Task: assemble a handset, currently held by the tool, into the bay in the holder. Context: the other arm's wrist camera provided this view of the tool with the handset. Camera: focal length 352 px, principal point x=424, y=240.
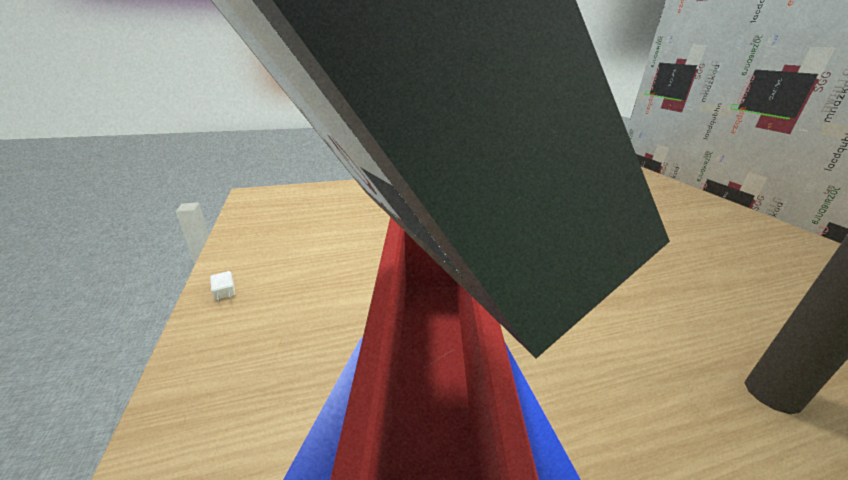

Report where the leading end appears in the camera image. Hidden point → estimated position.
x=435, y=211
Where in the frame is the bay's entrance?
x=432, y=300
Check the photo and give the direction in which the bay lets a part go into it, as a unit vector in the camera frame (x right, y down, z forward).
[0.00, 0.87, 0.49]
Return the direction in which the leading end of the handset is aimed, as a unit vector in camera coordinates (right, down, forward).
[0.56, 0.73, 0.40]
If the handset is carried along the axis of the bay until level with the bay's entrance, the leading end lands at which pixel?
x=433, y=326
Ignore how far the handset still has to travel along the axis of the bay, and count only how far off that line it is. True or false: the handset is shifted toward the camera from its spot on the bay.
True
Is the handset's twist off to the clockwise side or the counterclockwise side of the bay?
counterclockwise
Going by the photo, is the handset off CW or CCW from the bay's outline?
It's off 23° CCW.
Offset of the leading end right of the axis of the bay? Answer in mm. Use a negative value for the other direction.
0.1
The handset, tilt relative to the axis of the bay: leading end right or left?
right
